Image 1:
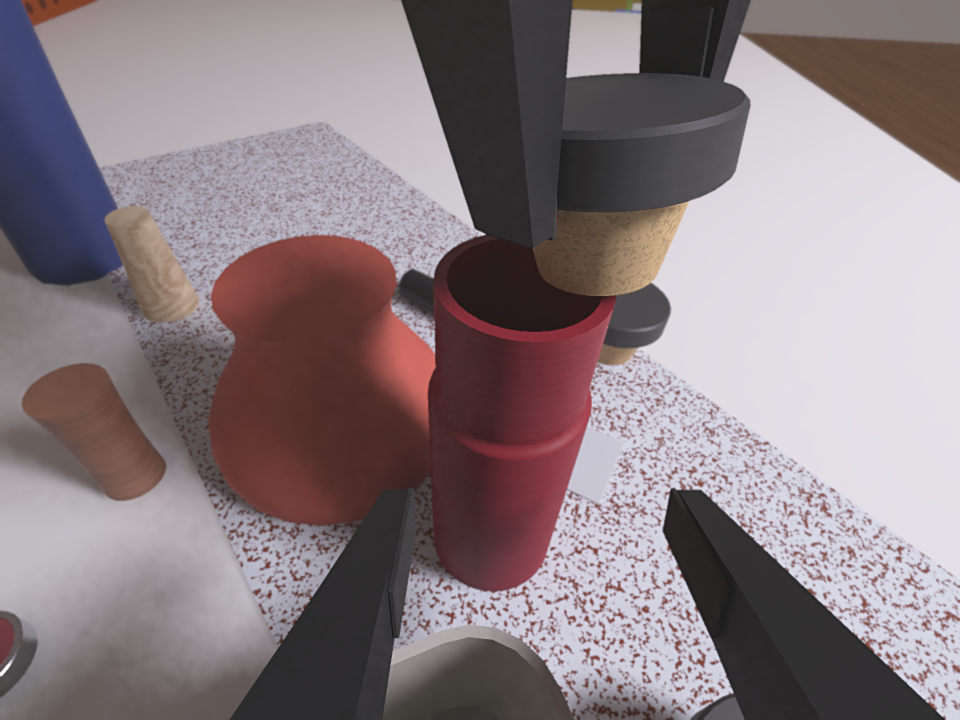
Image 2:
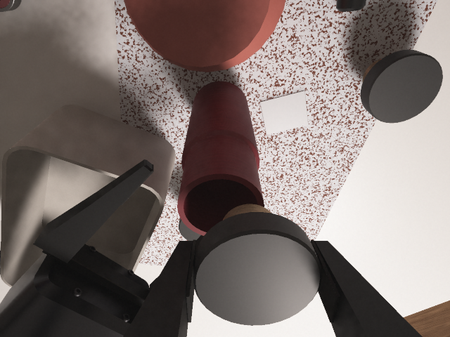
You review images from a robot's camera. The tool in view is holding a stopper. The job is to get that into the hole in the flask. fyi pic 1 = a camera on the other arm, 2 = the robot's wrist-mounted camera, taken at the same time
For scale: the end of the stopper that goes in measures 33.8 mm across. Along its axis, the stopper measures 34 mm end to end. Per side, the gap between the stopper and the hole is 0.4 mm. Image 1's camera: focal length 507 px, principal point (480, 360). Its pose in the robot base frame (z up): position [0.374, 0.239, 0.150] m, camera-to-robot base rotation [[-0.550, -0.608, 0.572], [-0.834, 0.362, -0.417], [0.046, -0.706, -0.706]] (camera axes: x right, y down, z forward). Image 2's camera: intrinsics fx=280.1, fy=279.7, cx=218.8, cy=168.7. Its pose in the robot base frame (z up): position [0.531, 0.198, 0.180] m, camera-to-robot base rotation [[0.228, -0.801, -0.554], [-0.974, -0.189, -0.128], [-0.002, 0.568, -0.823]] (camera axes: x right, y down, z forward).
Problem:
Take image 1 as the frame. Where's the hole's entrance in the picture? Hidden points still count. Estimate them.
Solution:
(524, 279)
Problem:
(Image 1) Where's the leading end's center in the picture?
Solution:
(597, 265)
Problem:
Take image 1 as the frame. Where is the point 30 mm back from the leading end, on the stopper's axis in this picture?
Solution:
(607, 121)
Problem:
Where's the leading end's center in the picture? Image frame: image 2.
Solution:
(248, 227)
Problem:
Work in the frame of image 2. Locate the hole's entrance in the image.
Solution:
(220, 208)
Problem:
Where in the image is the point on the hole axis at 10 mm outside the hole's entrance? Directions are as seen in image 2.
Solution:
(220, 224)
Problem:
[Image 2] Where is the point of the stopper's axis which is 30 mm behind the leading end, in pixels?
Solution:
(256, 275)
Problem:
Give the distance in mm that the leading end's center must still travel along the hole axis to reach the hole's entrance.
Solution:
2 mm
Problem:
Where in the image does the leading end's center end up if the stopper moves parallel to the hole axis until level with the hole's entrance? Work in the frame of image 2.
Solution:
(248, 223)
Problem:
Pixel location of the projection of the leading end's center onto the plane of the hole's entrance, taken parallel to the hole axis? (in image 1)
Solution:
(594, 274)
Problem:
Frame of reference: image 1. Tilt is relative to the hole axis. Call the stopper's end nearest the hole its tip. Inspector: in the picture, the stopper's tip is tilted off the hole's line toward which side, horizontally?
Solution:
Right
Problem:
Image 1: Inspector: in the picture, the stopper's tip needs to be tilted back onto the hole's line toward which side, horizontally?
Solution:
Left
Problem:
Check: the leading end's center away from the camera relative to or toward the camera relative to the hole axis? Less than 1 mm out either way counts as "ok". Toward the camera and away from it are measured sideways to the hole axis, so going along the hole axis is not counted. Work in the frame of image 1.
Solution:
Away
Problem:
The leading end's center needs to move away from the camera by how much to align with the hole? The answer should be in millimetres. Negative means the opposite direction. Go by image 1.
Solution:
-7
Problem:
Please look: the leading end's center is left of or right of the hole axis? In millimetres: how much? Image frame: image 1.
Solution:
Right, 15 mm
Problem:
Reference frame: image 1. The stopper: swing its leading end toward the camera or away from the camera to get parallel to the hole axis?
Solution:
Away
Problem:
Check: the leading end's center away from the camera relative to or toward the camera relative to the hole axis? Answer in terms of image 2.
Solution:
Away
